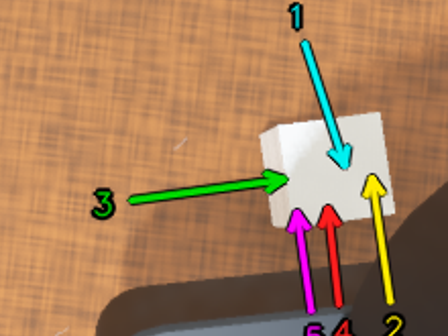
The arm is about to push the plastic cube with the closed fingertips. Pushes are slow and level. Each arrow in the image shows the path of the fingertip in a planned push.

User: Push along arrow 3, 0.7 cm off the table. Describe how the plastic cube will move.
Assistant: It slides along with almost no turn.
